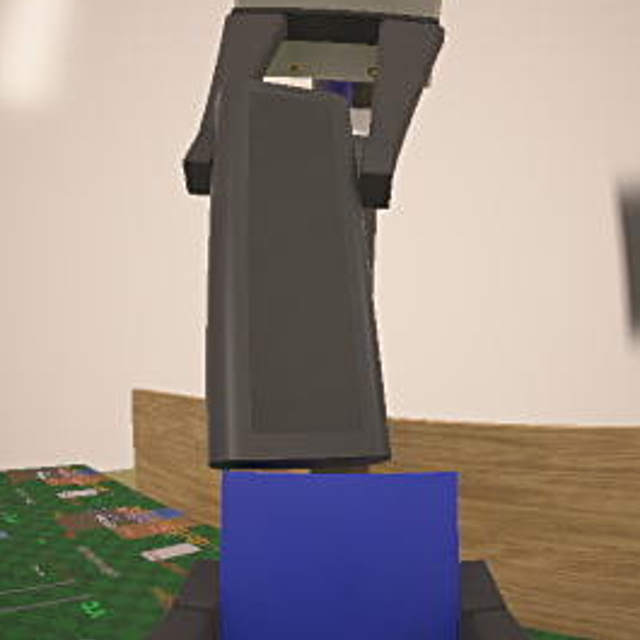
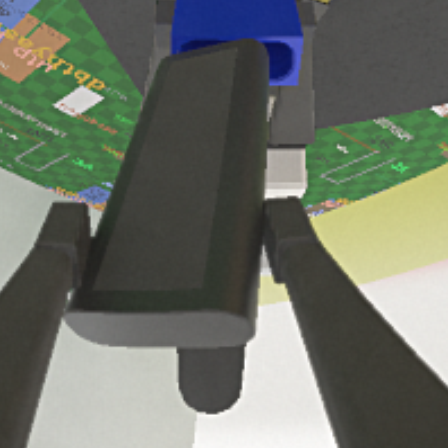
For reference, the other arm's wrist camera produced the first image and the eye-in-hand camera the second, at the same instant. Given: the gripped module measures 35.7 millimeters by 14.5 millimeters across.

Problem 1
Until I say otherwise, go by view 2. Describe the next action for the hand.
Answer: Swing the gripped module's back end 4.9 degrees right and 5.4 degrees farther from the camera, pivoting on its tip. Turn it 19.5 degrees clockwise, as seen from its back end. Move the gripped module 7.3 mm right. Then guide it straight in.
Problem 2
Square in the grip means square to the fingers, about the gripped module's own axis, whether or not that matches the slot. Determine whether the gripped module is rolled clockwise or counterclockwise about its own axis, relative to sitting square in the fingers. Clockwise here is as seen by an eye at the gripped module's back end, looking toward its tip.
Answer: counterclockwise
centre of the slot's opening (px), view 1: [339, 474]
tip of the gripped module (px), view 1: [301, 465]
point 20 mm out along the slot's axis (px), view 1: [339, 373]
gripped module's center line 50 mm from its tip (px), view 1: [288, 238]
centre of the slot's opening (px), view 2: [236, 62]
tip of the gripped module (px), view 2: [212, 65]
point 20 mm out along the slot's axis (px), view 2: [237, 104]
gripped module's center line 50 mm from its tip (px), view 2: [189, 176]
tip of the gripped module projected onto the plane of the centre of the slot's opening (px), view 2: [213, 62]
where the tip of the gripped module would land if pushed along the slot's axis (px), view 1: [301, 473]
